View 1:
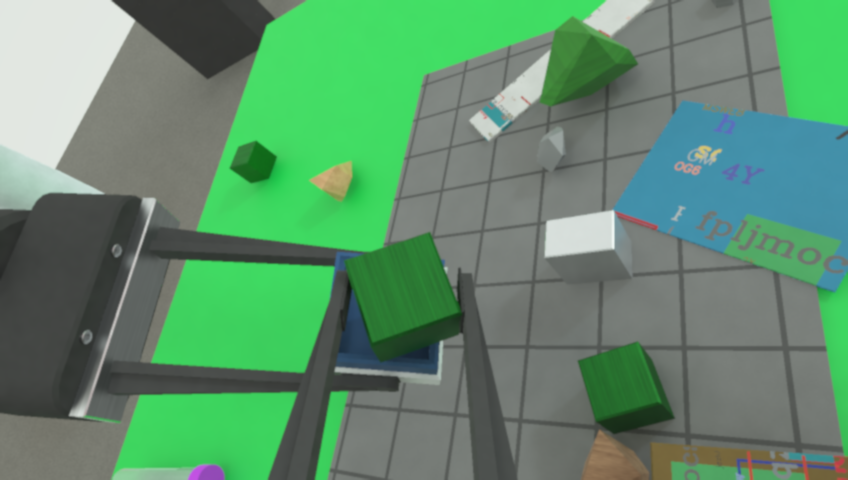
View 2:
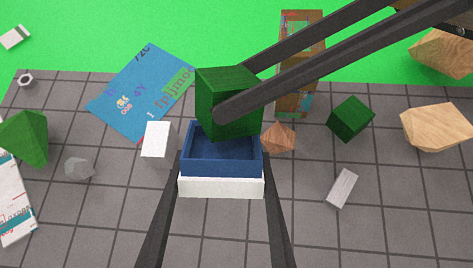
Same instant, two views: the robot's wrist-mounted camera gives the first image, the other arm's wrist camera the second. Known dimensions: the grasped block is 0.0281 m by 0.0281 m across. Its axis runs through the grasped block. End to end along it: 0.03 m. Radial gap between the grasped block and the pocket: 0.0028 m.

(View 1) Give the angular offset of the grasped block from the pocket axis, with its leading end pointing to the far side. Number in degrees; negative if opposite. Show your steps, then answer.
If it were straight, the grasped block would be seen about 17° from end-on
It's seen about 15° from end-on
Its tail end leans 17 - 15 = 2° to the near side, so its leading end points to the far side
Answer: 2

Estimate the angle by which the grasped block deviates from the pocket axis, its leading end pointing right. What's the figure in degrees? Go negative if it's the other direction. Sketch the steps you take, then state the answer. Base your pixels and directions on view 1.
Leading end at [406, 311]
20 mm back along its center line: [403, 295]
If it were straight, that would be at [406, 292]
The difference has a component of 2.9 px left
At about 3.18 px/mm, that's 2.9 / 3.18 = 0.9 mm
Its tail end leans asin(0.9 / 20) = 3° that way, so its leading end points right
Answer: 3

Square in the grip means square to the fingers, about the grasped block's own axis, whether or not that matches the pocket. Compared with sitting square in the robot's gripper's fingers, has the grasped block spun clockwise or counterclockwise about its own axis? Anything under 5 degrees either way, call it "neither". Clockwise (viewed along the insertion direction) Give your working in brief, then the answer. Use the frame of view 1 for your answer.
Across its leading end, its midline runs from [371, 323] to [442, 299]
Square in the fingers, that would run from [369, 310] to [444, 311]
So it's rolled about 20° counterclockwise
Answer: Counterclockwise

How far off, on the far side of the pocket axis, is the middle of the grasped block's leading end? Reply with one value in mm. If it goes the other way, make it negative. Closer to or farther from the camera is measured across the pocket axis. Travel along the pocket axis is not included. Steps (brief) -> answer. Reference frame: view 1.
View 1: leading end at [406, 311], pocket at [385, 307]
View 2: leading end at [226, 125], pocket at [223, 138]
Let g be the gap along the axis, d the offset away from view 1's camera, and s the offset to the right in view 1
s ≈ 7.5 mm
In view 1 it looks -2.5 mm out along the axis: 0.3 g + 0.95 d - 0.06 s = -2.5
In view 2 it looks 7.0 mm out along the axis: 0.85 g - 0.09 d + 0.53 s = 7.0
Solving: g = 3.2 mm, d = -3.2 mm
Answer: -3.2

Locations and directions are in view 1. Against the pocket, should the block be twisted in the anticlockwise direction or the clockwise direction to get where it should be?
clockwise
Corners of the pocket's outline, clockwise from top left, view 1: [344, 260], [435, 267], [428, 358], [331, 351]
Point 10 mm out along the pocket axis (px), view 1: [383, 299]
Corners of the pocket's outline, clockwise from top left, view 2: [195, 122], [252, 124], [255, 157], [187, 155]
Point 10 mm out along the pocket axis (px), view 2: [223, 122]
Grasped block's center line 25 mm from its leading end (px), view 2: [229, 84]
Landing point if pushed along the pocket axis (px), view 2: [226, 131]
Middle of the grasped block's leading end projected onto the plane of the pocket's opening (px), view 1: [407, 314]
